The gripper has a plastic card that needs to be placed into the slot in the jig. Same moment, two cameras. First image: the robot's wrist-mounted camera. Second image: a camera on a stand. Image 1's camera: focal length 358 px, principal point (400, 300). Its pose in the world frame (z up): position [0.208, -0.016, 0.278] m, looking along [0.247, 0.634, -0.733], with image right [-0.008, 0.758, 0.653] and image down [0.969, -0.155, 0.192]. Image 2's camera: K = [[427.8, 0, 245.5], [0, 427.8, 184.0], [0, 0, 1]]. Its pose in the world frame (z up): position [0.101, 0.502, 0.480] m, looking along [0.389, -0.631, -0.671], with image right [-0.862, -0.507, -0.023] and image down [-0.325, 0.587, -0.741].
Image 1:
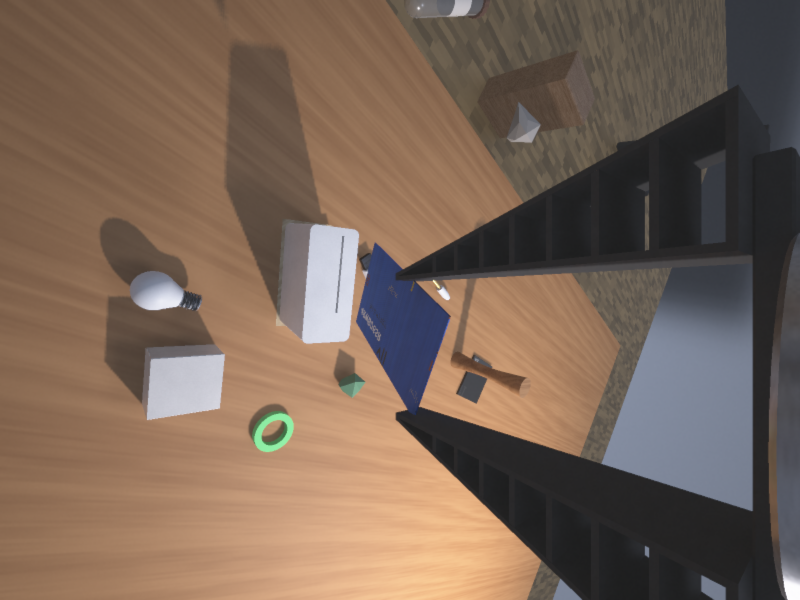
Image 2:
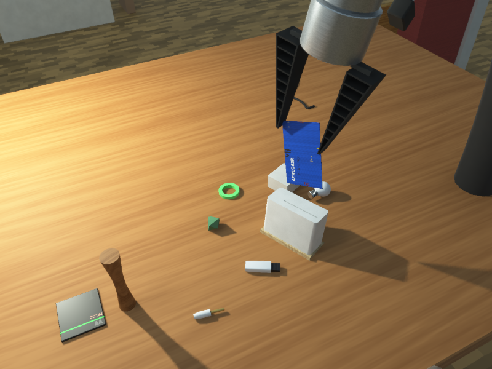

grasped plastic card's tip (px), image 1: (365, 283)
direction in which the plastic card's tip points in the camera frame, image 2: [0.11, 0.93, 0.35]
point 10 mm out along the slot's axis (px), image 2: (301, 203)
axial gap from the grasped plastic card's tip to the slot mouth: 39.0 mm
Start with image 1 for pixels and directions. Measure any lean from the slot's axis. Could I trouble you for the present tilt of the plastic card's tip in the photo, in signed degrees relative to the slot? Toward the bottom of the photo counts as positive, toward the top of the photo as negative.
-18°
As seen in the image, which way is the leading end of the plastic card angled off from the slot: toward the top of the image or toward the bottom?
top
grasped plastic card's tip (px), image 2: (304, 185)
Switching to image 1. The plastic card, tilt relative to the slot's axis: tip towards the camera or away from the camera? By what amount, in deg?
away, 1°
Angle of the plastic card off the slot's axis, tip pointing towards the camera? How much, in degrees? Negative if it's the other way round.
-1
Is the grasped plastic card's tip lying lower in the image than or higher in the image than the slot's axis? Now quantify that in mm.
lower, 0.1 mm
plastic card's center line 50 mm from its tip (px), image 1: (397, 326)
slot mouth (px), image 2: (300, 208)
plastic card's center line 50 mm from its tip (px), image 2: (302, 149)
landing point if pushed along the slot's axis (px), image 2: (300, 208)
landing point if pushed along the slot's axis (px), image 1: (339, 275)
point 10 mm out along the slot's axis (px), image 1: (345, 277)
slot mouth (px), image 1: (339, 275)
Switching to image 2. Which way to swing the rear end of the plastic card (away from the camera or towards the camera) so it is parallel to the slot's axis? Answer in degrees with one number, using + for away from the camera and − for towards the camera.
-13
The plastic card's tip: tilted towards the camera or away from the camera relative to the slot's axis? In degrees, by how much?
towards, 13°
